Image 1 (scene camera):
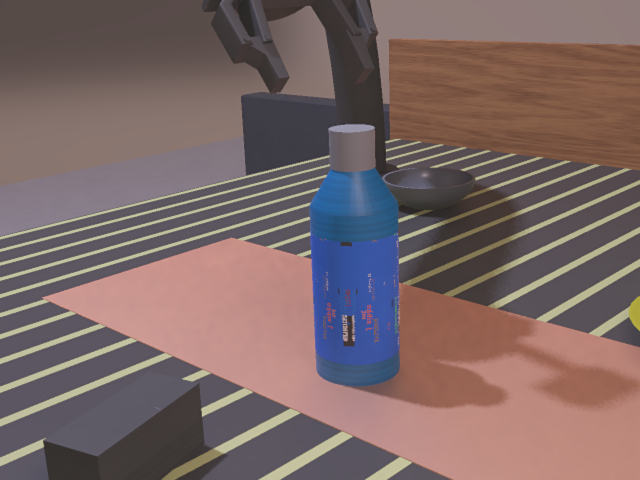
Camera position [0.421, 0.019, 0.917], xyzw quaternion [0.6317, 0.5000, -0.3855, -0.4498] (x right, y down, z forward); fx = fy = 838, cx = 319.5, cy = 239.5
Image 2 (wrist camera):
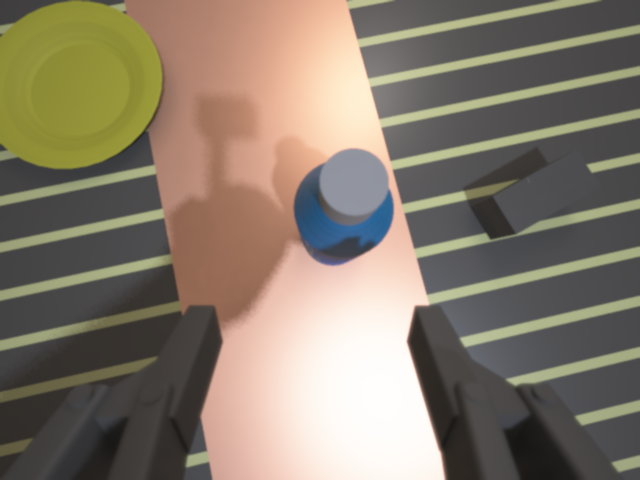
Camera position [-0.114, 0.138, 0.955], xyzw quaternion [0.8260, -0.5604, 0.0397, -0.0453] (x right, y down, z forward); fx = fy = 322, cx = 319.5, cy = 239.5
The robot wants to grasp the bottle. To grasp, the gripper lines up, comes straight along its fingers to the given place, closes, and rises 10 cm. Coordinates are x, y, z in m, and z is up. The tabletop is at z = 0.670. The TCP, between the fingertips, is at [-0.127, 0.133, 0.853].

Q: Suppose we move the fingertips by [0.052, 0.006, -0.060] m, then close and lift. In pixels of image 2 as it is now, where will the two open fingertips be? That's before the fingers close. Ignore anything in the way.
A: [284, 206] and [399, 207]

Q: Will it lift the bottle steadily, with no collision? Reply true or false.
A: true
